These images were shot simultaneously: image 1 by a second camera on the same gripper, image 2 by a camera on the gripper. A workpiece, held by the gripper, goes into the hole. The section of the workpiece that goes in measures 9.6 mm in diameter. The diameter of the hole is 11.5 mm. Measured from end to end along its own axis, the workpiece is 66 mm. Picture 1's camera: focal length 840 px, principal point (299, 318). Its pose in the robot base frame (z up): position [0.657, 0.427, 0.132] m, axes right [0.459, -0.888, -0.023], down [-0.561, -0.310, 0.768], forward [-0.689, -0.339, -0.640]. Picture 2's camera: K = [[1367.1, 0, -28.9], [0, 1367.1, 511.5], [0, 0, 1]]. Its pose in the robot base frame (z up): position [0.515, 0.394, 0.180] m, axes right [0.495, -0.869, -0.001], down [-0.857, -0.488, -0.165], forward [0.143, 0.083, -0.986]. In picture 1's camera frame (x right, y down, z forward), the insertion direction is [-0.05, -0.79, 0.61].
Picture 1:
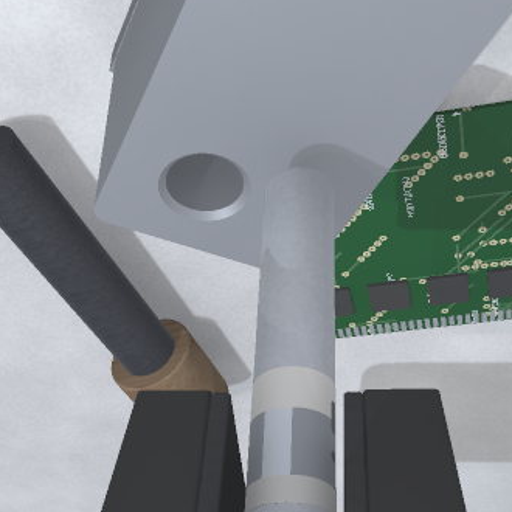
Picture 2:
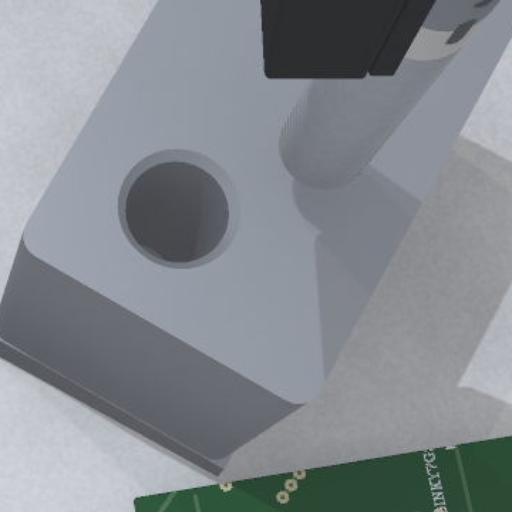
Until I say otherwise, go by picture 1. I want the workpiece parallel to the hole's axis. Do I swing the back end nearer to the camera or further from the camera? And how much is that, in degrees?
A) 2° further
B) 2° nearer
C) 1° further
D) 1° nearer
B
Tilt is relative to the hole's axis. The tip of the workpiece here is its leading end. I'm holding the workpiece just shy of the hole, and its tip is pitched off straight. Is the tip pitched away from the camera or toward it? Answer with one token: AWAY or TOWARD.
TOWARD
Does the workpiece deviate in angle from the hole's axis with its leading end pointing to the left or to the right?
right
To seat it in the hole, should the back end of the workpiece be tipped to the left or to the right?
right
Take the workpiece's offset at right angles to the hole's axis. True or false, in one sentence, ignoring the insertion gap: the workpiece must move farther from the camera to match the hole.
True, it must move farther from the camera.
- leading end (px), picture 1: (299, 189)
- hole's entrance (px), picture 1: (204, 188)
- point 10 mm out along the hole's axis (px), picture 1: (203, 237)
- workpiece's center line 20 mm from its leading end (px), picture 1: (296, 304)
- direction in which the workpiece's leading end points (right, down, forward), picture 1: [0.02, -0.81, 0.59]
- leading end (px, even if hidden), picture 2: (321, 149)
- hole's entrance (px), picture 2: (179, 208)
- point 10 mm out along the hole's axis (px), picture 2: (200, 174)
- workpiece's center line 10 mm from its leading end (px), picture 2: (347, 111)
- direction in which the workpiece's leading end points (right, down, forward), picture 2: [0.00, 0.10, 0.99]
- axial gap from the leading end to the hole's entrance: 6 mm
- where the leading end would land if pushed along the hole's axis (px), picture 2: (303, 171)
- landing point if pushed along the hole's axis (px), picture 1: (297, 158)
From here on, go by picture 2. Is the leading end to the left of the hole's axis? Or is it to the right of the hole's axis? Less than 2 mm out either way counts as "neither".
right
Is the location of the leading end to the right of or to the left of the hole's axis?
right
